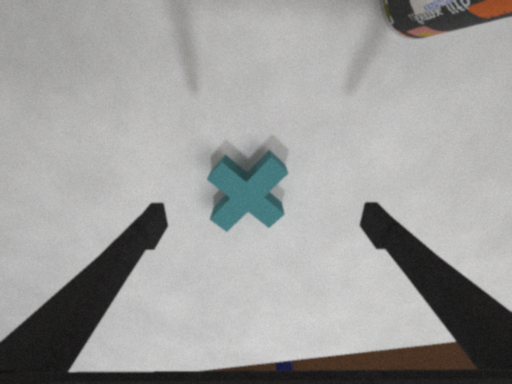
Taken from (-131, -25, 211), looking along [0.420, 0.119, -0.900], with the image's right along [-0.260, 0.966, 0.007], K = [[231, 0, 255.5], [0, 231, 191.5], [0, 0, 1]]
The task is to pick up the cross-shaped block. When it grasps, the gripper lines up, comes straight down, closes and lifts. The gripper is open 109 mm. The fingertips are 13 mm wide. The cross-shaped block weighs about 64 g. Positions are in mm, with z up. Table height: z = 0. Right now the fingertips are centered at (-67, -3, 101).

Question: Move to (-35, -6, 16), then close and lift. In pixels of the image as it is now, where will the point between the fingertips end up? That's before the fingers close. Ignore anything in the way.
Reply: (248, 194)

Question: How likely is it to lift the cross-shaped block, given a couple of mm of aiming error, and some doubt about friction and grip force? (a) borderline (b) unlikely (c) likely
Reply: c

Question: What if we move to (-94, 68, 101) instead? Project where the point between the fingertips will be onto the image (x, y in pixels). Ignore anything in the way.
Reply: (401, 202)

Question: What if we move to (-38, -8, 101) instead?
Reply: (242, 251)

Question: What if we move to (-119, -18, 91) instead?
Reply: (262, 111)

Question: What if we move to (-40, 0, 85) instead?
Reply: (255, 236)
